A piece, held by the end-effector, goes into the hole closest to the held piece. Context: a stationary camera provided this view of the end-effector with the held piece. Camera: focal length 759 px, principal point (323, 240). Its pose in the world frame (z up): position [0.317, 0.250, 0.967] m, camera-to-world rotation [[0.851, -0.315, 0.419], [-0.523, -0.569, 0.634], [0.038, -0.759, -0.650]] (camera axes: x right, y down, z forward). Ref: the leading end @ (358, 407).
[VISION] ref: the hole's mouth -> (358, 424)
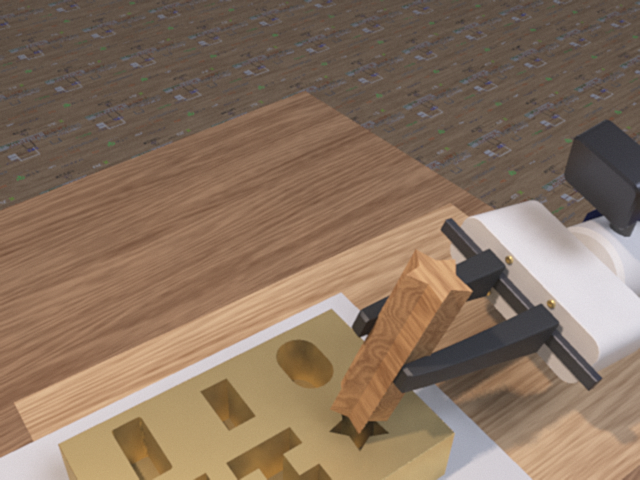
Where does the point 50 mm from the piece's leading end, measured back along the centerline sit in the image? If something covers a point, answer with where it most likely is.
(393, 348)
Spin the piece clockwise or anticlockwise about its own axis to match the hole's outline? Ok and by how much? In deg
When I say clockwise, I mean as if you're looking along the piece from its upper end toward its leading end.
0 degrees
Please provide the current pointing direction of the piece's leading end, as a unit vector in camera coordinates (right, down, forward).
[-0.31, 0.70, 0.64]
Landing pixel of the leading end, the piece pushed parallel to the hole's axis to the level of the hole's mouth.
(356, 422)
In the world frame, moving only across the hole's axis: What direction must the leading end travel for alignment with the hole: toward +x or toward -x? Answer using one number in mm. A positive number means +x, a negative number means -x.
0.6
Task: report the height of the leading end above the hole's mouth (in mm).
13.6 mm
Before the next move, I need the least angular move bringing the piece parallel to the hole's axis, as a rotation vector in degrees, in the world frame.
[-10, -13, 0]
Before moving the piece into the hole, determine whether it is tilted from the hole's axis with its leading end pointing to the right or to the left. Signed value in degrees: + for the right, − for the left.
-16
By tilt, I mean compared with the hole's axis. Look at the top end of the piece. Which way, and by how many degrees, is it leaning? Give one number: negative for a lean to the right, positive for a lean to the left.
-16°
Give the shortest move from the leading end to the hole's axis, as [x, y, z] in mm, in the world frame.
[0.6, -1.4, 0.0]
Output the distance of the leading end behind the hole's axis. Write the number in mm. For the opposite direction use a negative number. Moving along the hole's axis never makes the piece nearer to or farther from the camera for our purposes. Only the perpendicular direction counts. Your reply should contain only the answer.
0.8
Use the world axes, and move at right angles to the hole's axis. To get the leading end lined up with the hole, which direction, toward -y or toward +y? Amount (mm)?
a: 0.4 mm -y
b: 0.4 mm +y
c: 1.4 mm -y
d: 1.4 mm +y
c
